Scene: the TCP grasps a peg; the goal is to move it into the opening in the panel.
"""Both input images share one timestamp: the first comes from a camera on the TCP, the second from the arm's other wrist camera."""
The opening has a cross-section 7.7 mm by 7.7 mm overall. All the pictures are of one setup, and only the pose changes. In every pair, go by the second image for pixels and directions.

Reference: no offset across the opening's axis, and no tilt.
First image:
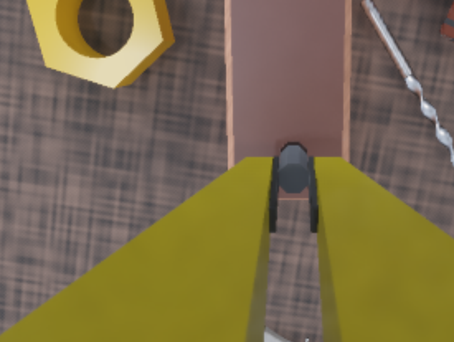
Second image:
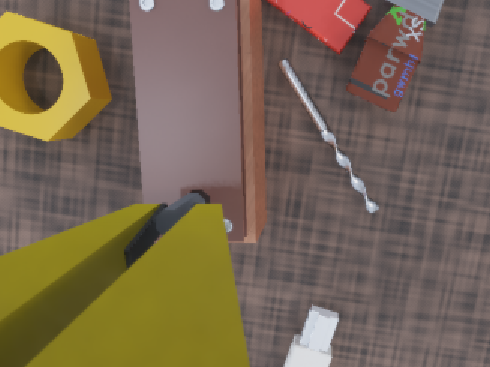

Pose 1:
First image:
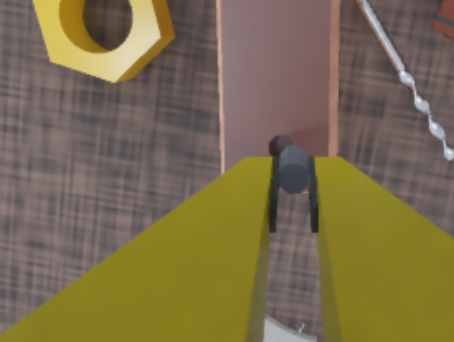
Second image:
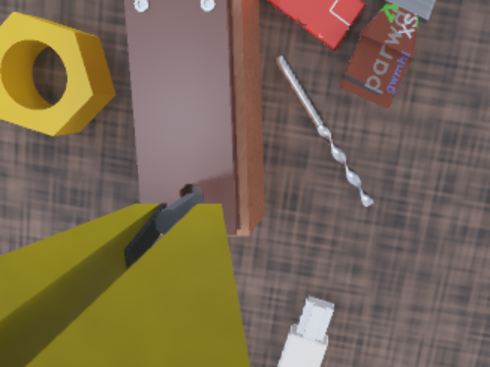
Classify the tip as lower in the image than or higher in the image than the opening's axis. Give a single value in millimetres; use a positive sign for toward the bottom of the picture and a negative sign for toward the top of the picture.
+0.4
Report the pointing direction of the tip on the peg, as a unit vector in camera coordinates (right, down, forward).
[0.00, -0.21, 0.98]

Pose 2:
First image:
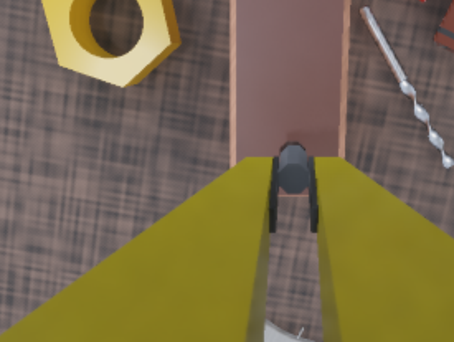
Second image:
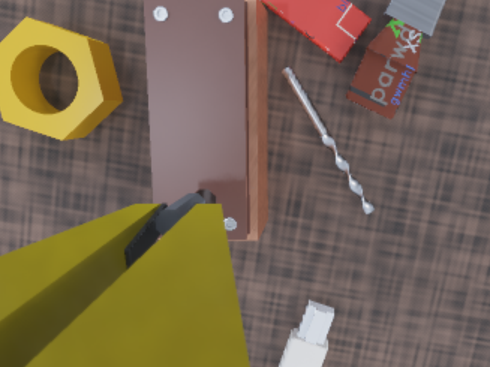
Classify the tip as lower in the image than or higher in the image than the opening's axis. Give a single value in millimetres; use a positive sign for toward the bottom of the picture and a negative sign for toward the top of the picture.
-1.7
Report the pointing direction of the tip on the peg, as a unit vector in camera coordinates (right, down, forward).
[0.00, -0.21, 0.98]

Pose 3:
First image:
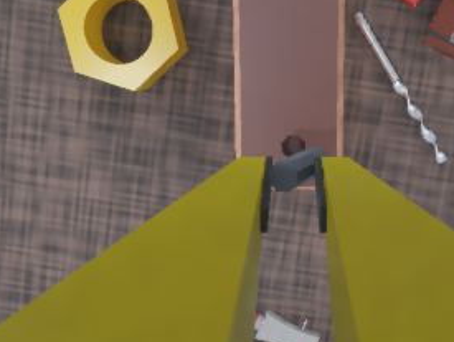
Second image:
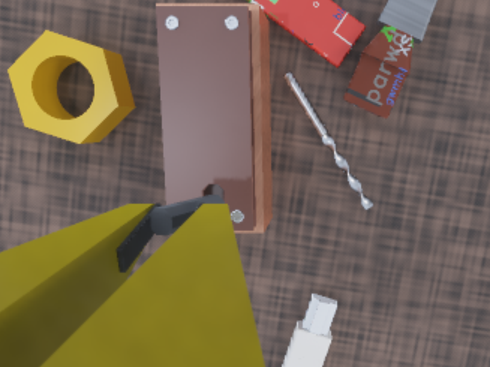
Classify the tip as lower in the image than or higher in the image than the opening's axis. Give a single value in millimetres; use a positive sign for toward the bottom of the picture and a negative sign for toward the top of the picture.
-0.5
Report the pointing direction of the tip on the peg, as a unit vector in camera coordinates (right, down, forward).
[0.34, -0.18, 0.93]

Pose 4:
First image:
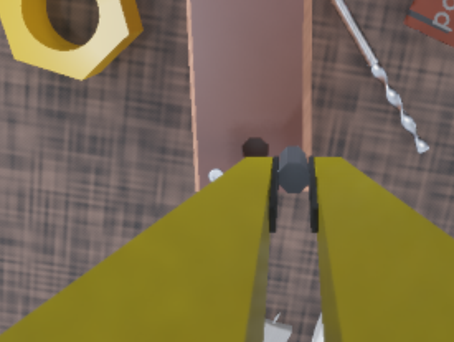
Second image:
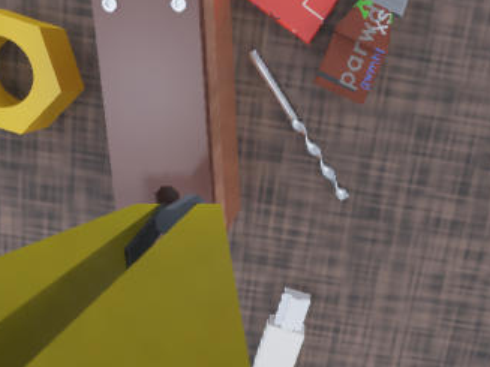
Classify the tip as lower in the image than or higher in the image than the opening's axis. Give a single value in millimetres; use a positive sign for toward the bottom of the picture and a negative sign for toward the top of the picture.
-0.5
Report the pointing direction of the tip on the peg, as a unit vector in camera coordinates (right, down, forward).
[-0.01, -0.19, 0.98]

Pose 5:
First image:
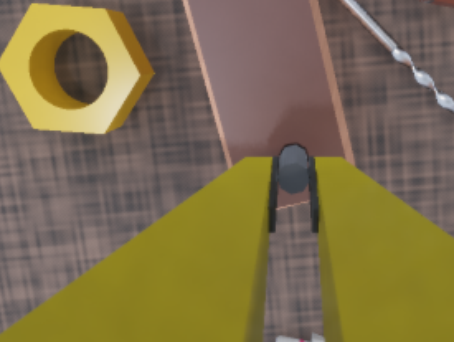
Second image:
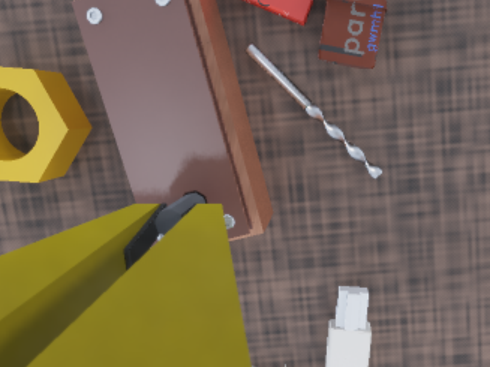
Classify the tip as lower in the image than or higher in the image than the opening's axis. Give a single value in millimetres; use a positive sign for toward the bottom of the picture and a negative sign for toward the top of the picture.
+0.2
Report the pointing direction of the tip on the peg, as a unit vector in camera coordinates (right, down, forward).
[0.00, -0.21, 0.98]
